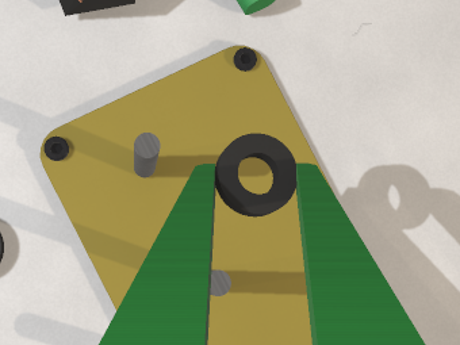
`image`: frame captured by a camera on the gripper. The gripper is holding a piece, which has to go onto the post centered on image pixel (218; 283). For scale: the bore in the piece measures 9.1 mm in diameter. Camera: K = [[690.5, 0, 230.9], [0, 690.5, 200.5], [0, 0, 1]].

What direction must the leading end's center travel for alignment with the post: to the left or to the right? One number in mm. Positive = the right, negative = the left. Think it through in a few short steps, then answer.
Leading end at (253, 177), post at (218, 283)
Gap along the axis ≈ 9.1 mm
Pushed straight on, it lands at (246, 182)
Its miss has a component of 28.4 px to the right
Scale that way ≈ 4.24 px/mm
Offset = 28.4 / 4.24 = 6.7 mm
So: -6.7

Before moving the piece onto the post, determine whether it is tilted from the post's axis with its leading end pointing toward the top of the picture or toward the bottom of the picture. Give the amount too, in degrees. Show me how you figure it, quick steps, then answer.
Leading end at (253, 177)
10 mm back along its center line: (264, 168)
If it were straight, that would be at (261, 171)
The difference has a component of 3.0 px toward the top of the picture
At about 4.75 px/mm, that's 3.0 / 4.75 = 0.6 mm
Its back end leans asin(0.6 / 10) = 3° that way, so its leading end points toward the bottom of the picture
So: 3 degrees down

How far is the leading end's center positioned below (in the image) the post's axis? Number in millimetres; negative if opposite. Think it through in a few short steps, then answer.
Leading end at (253, 177), post at (218, 283)
Gap along the axis ≈ 9.1 mm
Pushed straight on, it lands at (246, 182)
Its miss has a component of 100.8 px toward the top of the picture
Scale that way ≈ 4.28 px/mm
Offset = 100.8 / 4.28 = 23.6 mm
So: -23.6

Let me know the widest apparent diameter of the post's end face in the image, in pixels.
26

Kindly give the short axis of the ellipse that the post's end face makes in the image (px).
26

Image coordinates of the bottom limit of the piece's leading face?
(253, 217)

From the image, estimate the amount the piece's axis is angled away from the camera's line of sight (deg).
18
